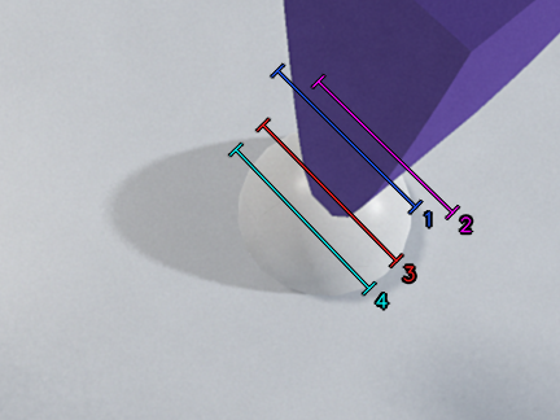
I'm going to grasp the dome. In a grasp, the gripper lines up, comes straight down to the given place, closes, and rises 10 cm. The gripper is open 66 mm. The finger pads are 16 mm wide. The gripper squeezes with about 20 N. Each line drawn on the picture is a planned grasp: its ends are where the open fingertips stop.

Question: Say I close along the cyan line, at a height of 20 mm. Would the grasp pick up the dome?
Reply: No.
